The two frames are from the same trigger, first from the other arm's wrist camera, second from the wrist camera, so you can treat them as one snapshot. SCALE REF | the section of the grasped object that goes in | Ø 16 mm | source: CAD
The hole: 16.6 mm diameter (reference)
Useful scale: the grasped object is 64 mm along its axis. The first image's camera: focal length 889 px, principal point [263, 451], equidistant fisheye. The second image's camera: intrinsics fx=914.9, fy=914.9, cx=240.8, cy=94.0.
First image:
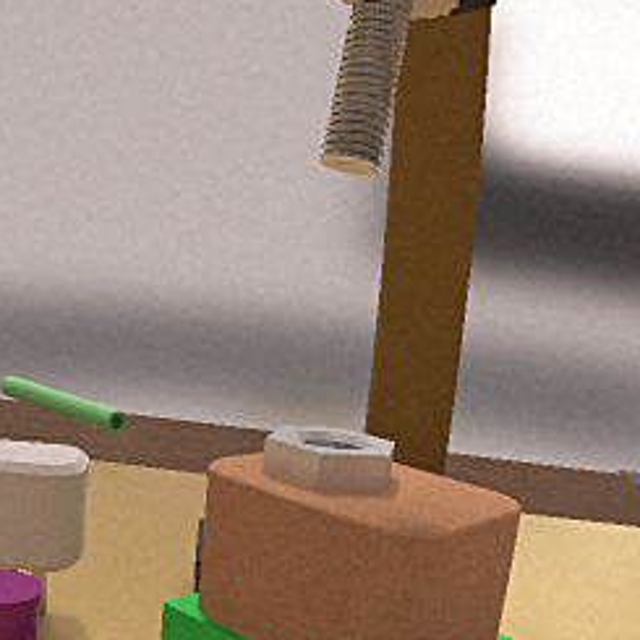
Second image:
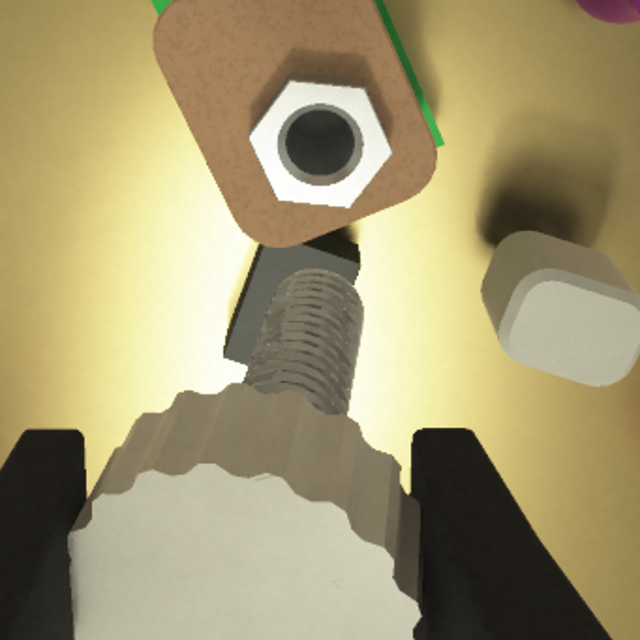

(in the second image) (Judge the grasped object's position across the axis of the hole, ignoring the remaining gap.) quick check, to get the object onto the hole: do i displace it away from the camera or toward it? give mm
toward the camera, 8.4 mm
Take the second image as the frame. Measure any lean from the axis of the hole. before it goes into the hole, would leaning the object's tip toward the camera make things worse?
yes
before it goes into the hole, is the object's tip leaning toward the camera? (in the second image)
yes
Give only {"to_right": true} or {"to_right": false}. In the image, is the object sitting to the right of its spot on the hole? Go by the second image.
{"to_right": false}
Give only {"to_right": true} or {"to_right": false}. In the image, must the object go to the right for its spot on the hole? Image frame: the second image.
{"to_right": true}
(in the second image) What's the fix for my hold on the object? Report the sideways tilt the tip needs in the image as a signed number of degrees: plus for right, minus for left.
-8.2°
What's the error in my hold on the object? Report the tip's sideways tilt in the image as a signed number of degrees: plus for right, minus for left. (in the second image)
8.2°
